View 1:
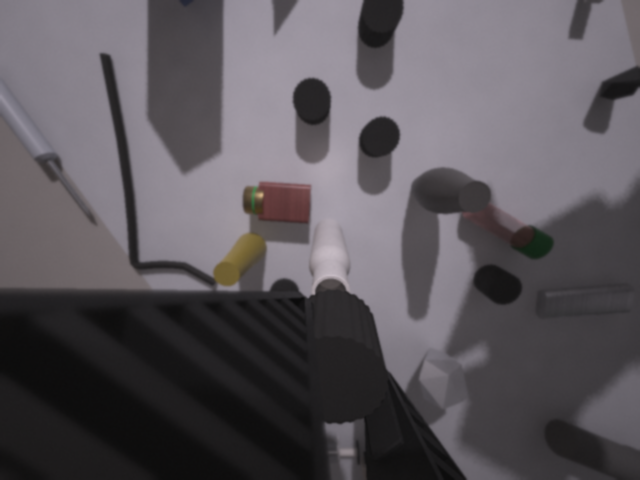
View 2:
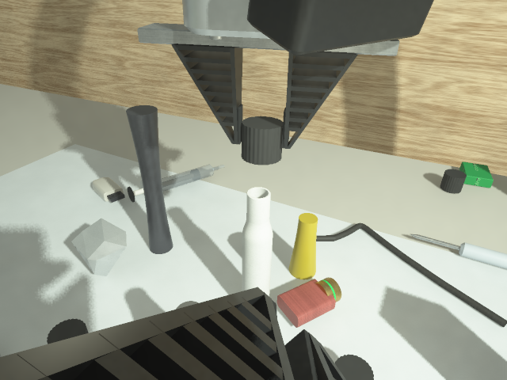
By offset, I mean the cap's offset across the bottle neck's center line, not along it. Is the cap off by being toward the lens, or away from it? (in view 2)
Toward the lens, 2 mm.
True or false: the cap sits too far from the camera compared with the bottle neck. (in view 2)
False
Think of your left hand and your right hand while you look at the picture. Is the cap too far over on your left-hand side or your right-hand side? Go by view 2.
It's too far over on the right-hand side.
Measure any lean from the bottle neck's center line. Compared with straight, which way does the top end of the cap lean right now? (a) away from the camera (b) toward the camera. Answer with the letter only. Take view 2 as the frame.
a
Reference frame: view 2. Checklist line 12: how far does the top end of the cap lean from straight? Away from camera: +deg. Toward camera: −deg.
2.7°
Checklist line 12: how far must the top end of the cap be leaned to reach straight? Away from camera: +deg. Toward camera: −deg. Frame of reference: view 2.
-2.7°
